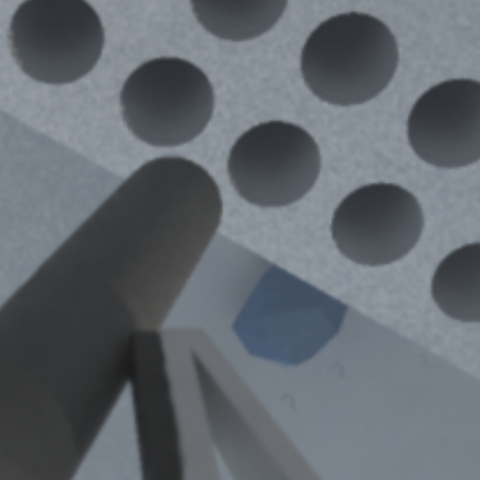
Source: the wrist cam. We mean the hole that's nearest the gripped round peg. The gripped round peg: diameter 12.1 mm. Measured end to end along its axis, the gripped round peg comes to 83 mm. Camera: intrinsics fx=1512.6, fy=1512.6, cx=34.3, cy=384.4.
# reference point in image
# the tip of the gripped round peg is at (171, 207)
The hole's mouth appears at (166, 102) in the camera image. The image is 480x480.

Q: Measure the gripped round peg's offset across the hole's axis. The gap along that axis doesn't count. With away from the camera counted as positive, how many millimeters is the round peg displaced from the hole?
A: 1.2 mm
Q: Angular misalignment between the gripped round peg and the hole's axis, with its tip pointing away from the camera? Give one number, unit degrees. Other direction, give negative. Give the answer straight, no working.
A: 14
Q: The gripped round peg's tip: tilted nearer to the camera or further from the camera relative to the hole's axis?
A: Further
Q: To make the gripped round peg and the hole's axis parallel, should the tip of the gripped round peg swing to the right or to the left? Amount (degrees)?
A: Left, 9°
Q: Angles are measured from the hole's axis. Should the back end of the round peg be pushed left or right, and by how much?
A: Right, 9°
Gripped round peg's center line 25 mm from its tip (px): (134, 254)
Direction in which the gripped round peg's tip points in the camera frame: [0.23, -0.30, 0.92]
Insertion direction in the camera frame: [0.05, -0.51, 0.86]
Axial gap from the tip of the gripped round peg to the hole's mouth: 31.4 mm
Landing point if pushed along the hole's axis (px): (165, 111)
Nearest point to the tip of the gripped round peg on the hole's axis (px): (172, 197)
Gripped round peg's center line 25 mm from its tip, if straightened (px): (177, 306)
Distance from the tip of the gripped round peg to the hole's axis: 1.3 mm
